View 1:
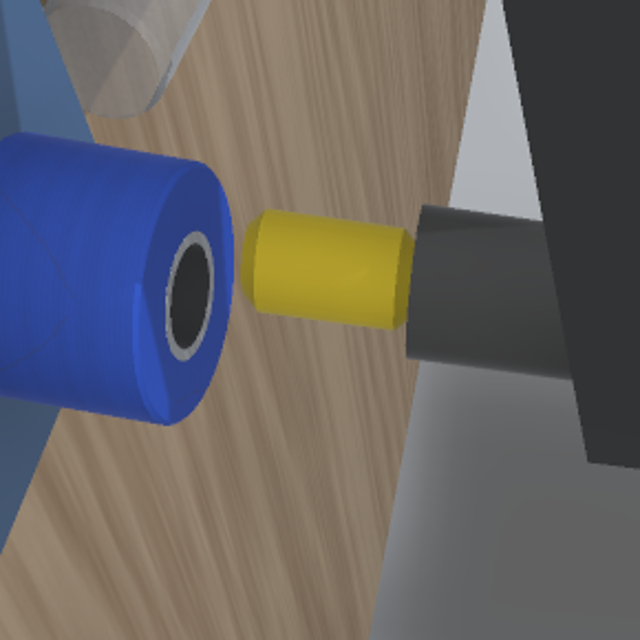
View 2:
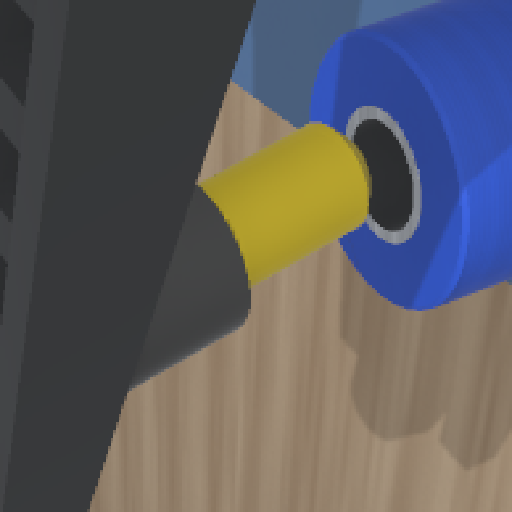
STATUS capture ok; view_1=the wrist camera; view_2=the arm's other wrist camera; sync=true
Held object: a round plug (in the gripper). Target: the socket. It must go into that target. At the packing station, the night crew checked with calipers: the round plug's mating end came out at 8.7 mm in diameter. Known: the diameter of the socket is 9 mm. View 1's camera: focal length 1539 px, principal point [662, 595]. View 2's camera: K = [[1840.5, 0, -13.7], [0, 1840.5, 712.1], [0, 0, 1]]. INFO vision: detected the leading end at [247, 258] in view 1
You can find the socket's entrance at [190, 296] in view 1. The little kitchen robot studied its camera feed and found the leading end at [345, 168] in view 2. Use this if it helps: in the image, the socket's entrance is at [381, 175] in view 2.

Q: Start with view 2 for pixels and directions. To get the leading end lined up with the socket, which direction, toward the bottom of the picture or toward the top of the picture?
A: down
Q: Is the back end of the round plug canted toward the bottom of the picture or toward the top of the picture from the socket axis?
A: down
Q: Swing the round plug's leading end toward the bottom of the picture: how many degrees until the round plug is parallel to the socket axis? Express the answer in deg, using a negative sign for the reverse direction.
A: 8.5
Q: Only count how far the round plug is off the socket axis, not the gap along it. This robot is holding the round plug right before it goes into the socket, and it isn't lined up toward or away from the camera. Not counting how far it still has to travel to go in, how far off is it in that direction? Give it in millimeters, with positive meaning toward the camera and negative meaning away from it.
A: +3.9 mm
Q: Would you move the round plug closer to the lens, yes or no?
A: No
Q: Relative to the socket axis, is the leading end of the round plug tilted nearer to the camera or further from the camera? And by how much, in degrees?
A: 2.3° further
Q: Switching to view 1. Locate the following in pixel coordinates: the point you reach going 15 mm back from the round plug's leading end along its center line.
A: [427, 283]
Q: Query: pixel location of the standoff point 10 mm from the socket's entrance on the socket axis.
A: [304, 316]
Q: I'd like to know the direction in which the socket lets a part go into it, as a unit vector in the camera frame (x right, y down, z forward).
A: [-0.98, -0.18, 0.02]
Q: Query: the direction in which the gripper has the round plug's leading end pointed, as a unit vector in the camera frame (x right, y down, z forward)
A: [-0.99, -0.12, -0.12]
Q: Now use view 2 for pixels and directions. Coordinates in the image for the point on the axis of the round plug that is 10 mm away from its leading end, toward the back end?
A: [240, 227]
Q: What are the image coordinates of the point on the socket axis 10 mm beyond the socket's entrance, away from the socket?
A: [271, 214]
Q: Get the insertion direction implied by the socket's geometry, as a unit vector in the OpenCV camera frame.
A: [0.91, -0.37, 0.21]
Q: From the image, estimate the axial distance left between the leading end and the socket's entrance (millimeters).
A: 4.9
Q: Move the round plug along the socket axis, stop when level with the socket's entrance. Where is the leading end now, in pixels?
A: [400, 149]
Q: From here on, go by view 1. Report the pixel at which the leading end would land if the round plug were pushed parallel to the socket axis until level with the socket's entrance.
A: [190, 248]
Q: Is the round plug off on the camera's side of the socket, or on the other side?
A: the camera's side
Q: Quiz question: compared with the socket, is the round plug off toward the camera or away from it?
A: Toward it
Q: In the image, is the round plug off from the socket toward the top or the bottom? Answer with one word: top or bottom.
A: top
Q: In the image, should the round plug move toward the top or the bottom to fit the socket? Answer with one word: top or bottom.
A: bottom
